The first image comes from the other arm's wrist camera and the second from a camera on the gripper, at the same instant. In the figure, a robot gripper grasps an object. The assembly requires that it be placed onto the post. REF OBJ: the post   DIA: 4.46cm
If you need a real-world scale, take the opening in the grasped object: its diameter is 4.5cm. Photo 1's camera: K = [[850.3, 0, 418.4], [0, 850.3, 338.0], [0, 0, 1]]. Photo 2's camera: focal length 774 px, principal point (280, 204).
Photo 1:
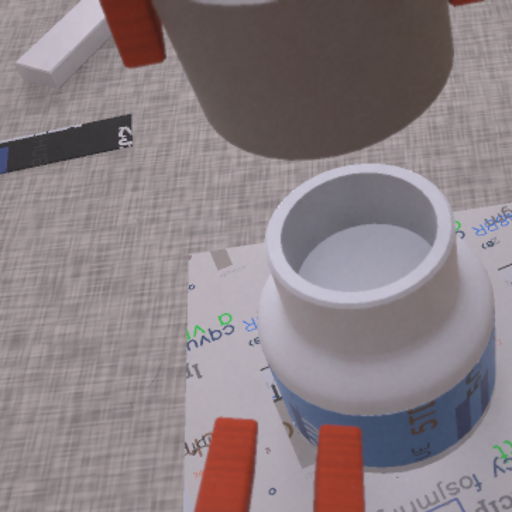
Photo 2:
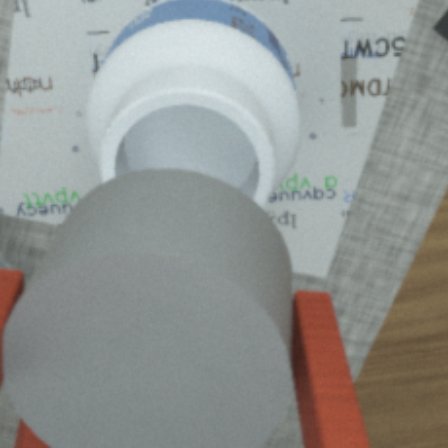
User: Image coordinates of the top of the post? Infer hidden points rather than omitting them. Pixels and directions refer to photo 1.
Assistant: (358, 229)

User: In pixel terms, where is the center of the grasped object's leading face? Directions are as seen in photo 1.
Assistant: (325, 67)

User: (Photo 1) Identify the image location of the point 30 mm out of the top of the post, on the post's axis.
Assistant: (337, 129)

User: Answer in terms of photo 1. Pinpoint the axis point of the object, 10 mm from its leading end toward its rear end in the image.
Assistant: (312, 21)

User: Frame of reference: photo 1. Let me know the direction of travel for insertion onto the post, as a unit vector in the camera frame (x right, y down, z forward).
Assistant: [0.08, 0.56, 0.82]

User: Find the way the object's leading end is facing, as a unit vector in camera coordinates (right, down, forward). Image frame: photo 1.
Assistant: [0.14, 0.54, 0.83]

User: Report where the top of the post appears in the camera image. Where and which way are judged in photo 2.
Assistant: (187, 173)

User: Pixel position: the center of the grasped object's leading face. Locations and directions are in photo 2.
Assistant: (173, 276)

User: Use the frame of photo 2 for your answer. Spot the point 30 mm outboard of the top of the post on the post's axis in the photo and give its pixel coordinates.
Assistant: (179, 230)

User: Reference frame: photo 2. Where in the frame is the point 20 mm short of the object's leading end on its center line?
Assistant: (156, 336)

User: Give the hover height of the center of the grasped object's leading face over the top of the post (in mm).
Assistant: 46.2

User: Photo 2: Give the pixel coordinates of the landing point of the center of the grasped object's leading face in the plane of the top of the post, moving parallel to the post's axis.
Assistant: (187, 178)

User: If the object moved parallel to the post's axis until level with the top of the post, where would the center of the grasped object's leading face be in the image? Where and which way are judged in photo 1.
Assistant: (360, 233)

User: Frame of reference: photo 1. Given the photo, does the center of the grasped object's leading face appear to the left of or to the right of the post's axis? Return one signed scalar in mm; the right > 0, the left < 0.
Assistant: 0.2

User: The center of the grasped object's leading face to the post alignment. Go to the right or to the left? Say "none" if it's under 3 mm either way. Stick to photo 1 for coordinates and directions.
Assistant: none

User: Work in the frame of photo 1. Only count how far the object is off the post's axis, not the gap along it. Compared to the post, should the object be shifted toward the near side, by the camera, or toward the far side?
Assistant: Toward the far side, 1.4 mm.

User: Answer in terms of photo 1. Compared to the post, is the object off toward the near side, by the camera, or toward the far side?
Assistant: Toward the near side, 1.4 mm.

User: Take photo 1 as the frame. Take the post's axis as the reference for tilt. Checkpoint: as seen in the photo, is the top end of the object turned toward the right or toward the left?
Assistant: left

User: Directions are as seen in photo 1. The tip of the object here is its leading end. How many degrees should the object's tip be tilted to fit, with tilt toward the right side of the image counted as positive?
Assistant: -3.8°

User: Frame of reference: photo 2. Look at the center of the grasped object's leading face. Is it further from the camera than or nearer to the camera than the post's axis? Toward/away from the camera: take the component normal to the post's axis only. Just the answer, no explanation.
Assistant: Further

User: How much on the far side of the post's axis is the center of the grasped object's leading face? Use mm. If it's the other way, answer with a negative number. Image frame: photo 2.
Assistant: 1.4

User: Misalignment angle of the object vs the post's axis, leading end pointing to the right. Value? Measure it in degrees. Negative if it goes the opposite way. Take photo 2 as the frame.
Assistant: 3.8

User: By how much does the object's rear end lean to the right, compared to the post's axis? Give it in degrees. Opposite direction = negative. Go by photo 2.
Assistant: -3.8
